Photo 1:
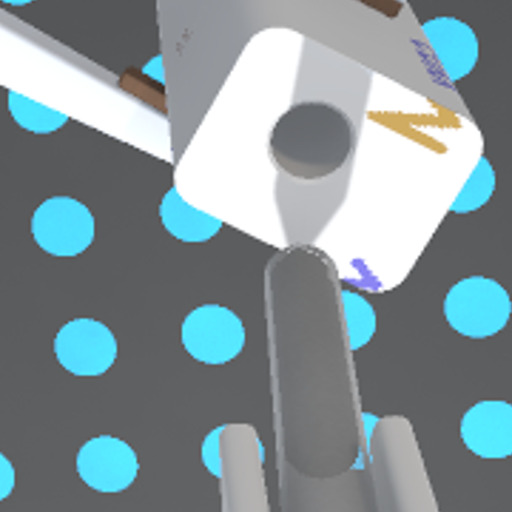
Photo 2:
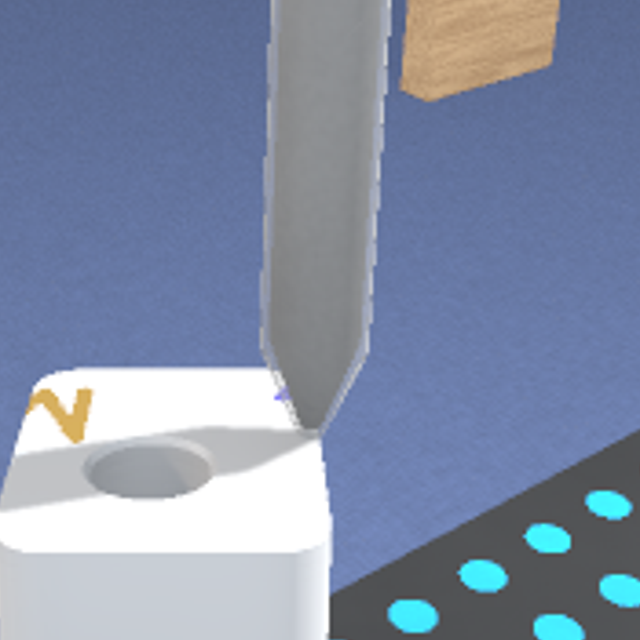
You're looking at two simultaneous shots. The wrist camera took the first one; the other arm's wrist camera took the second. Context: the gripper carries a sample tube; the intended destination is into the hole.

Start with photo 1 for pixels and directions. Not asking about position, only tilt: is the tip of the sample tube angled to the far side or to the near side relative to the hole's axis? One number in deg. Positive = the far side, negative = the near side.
+1.0
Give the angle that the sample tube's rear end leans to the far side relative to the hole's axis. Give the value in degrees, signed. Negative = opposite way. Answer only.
-1.0
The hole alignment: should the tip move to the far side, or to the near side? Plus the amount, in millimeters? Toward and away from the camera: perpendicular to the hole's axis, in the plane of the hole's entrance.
12.5 mm to the near side
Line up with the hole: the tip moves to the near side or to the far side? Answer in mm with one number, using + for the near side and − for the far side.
+12.5
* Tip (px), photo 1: [298, 252]
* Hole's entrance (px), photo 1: [311, 142]
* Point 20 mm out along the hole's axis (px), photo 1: [332, 210]
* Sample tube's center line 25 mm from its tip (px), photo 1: [309, 349]
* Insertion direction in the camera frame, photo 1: [0.01, -0.32, 0.95]
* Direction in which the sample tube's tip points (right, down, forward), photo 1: [0.06, -0.31, 0.95]
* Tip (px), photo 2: [310, 432]
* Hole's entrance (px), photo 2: [150, 466]
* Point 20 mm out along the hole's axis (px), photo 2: [145, 215]
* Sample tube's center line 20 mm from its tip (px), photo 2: [321, 195]
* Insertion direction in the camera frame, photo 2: [0.00, 0.95, 0.32]
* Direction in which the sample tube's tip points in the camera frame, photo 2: [-0.02, 0.93, 0.37]
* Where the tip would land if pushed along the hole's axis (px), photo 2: [310, 435]
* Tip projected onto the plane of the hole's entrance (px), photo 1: [297, 251]
